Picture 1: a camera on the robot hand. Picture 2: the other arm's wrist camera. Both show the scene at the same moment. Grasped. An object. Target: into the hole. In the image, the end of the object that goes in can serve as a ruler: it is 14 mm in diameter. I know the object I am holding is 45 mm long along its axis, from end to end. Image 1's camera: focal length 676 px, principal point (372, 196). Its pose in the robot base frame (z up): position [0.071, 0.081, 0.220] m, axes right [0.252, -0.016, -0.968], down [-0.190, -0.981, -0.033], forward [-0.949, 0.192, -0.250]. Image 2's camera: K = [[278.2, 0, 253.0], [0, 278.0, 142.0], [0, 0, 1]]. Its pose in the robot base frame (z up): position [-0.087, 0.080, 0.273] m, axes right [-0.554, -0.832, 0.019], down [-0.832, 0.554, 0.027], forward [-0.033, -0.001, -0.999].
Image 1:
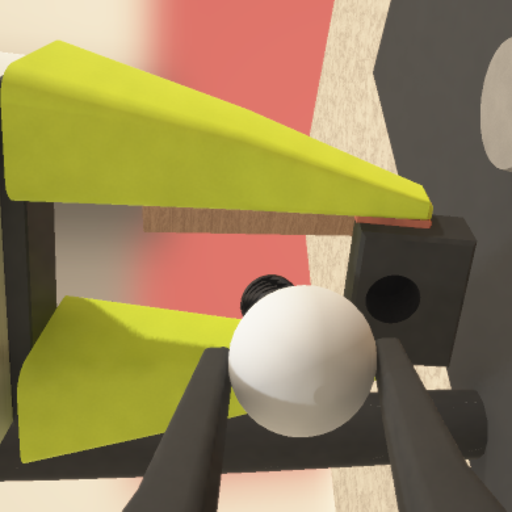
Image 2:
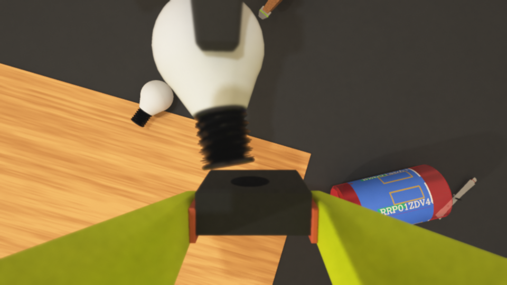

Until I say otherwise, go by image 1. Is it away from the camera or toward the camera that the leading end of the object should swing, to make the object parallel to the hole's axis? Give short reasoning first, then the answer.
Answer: If it were straight, the object would be seen about 31° from end-on
It's seen about 25° from end-on
Its tail end leans 31 - 25 = 6° toward the camera, so its leading end points away from the camera
Answer: Toward
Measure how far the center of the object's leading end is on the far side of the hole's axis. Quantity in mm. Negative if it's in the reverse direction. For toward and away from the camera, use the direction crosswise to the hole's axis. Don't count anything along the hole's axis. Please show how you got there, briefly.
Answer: Image 1: leading end at (268, 300), hole at (393, 299)
Image 2: leading end at (228, 166), hole at (250, 181)
Let g be the gap along the axis, d the offset away from image 1's camera, and s the offset to the right in image 1
s ≈ -30.7 mm
In image 1 it looks -7.3 mm out along the axis: 0.53 g + 0.84 d + 0.14 s = -7.3
In image 2 it looks 3.8 mm out along the axis: 0.96 g + 0.06 d + 0.27 s = 3.8
Solving: g = 13.3 mm, d = -12.0 mm
Answer: -12.0
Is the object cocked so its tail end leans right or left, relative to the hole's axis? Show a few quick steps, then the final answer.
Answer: Leading end at (268, 300)
30 mm back along its center line: (302, 356)
If it were straight, that would be at (264, 380)
The difference has a component of 40.4 px right
At about 5.17 px/mm, that's 40.4 / 5.17 = 7.8 mm
Its tail end leans asin(7.8 / 30) = 15° that way, so its leading end points left
Answer: Right
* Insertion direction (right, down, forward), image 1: [-0.11, -0.38, 0.92]
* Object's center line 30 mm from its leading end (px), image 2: (210, 53)
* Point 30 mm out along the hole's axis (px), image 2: (249, 100)
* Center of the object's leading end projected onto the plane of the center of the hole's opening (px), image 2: (229, 215)
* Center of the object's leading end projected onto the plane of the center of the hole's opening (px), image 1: (270, 274)
